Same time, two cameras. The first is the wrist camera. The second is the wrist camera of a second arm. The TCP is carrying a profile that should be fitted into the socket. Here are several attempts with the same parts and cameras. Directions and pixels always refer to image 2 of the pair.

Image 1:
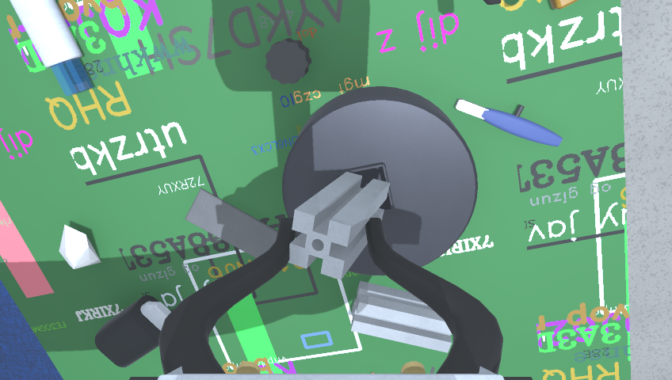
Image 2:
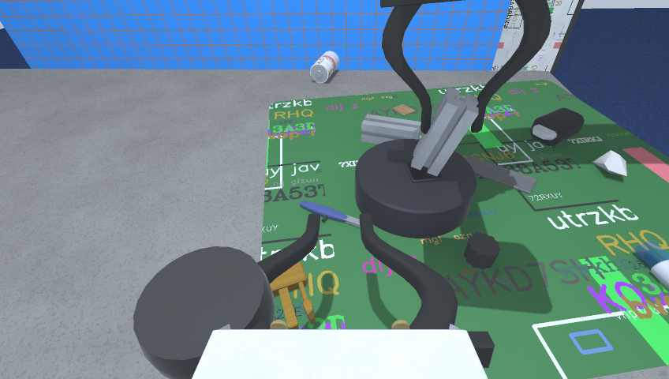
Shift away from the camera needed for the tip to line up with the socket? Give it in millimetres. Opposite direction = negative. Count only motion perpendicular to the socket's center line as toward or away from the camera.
-0.2

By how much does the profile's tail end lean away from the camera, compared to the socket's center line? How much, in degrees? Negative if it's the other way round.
-3

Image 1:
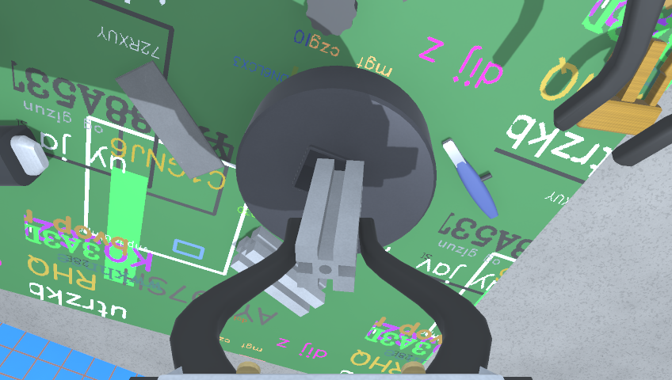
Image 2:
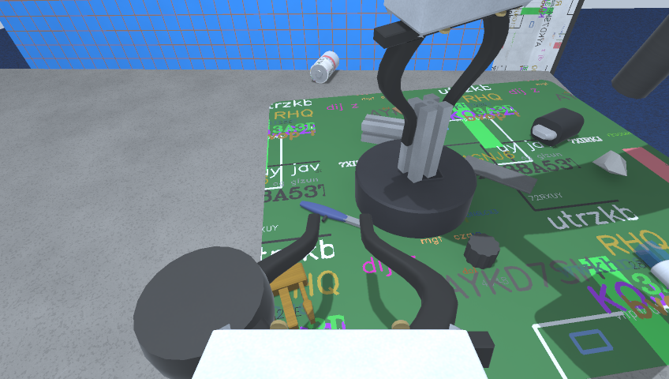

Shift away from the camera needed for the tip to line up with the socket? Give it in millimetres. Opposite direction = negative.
+4.5

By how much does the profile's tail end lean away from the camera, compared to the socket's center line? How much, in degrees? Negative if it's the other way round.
+1

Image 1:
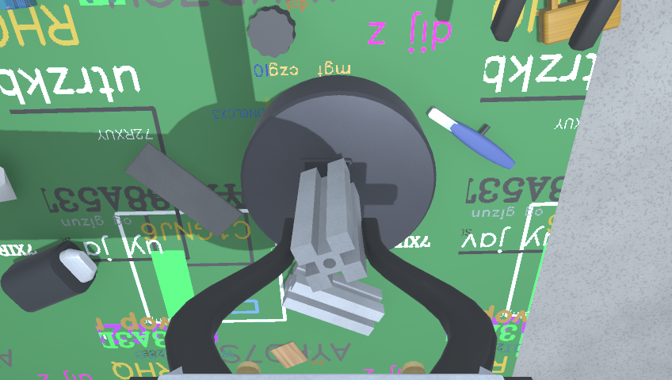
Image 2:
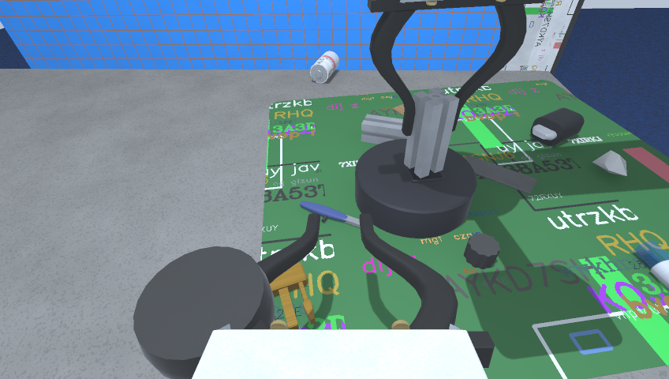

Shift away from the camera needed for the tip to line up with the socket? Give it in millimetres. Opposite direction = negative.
+2.7

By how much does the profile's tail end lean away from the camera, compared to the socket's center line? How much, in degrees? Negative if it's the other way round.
0

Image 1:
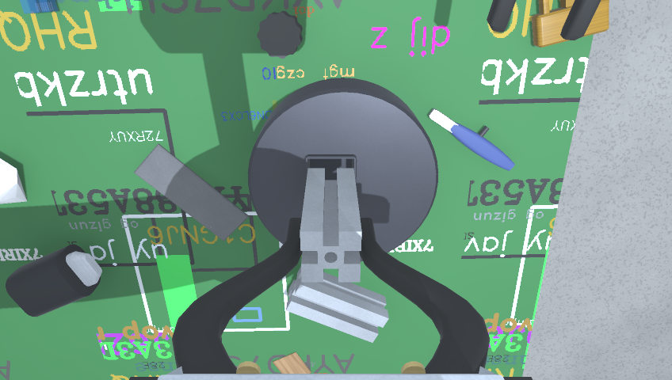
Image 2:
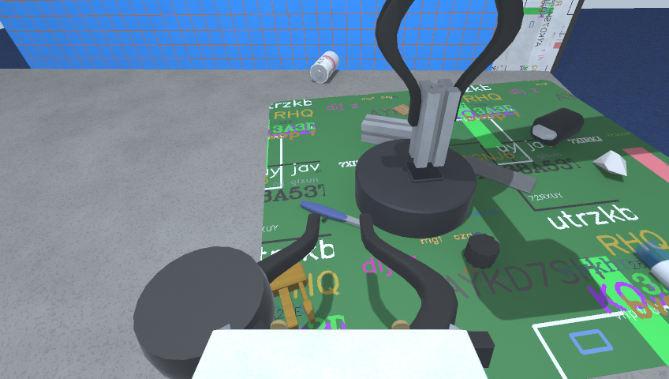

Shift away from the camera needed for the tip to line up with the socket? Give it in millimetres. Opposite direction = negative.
0.0

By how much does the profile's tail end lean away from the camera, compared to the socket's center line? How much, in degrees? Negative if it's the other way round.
0
